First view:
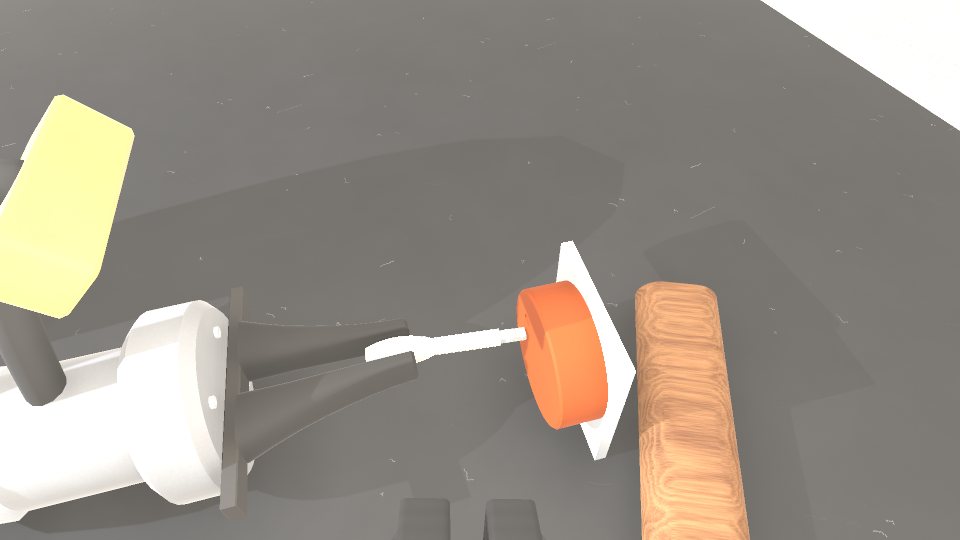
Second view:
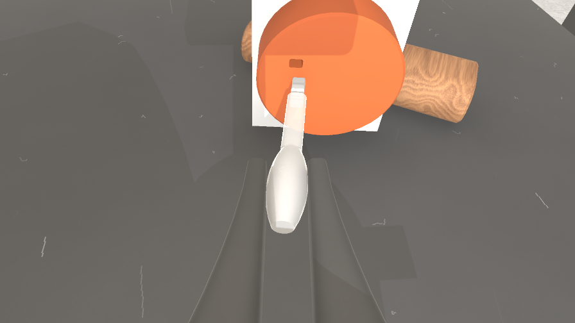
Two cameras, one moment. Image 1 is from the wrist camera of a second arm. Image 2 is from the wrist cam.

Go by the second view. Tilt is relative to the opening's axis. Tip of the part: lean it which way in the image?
Left
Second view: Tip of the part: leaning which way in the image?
Right
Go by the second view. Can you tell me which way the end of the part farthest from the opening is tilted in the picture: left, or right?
Left
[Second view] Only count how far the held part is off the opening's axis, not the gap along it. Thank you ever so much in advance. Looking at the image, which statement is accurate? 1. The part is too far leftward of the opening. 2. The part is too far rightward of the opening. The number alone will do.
2
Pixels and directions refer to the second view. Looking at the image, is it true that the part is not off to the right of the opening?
No
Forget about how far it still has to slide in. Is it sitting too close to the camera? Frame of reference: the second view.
No
